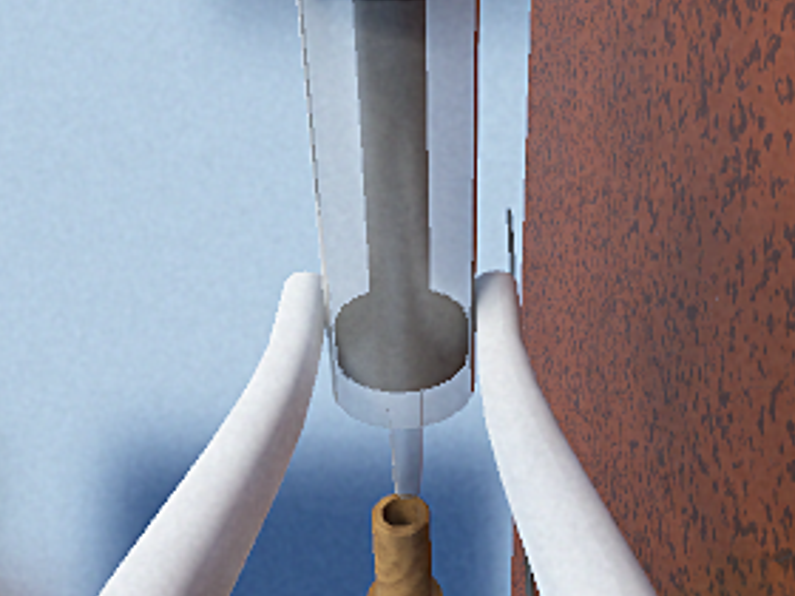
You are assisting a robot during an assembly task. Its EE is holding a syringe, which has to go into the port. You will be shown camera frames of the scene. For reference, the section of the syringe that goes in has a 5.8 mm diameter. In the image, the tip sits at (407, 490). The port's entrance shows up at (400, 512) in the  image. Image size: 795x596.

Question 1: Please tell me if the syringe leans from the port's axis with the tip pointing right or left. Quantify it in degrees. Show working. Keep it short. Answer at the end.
Tip at (407, 490)
50 mm back along its center line: (398, 245)
If it were straight, that would be at (397, 245)
The difference has a component of 0.6 px right
At about 6.65 px/mm, that's 0.6 / 6.65 = 0.1 mm
Its back end leans asin(0.1 / 50) = 0° that way
=> 0°
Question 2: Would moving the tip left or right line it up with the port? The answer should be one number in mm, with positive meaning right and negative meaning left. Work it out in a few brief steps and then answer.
Tip at (407, 490), port at (400, 512)
Gap along the axis ≈ 0.2 mm
Pushed straight in, it lands at (407, 490)
Its miss has a component of 8.0 px right
Scale that way ≈ 5.68 px/mm
Offset = 8.0 / 5.68 = 1.4 mm
=> -1.4
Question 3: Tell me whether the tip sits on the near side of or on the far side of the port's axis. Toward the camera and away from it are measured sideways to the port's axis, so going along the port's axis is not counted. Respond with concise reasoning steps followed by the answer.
Tip at (407, 490), port at (400, 512)
Gap along the axis ≈ 0.2 mm
Pushed straight in, it lands at (407, 490)
Its miss has a component of 21.2 px to the far side
Scale that way ≈ 4.07 px/mm
Offset = 21.2 / 4.07 = 5.2 mm
=> far side
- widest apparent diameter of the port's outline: 39 px
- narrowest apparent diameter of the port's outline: 28 px
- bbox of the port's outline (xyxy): [381, 498, 420, 526]
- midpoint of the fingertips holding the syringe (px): (402, 290)
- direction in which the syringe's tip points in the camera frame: [0.00, 0.85, 0.52]
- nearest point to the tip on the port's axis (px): (400, 511)
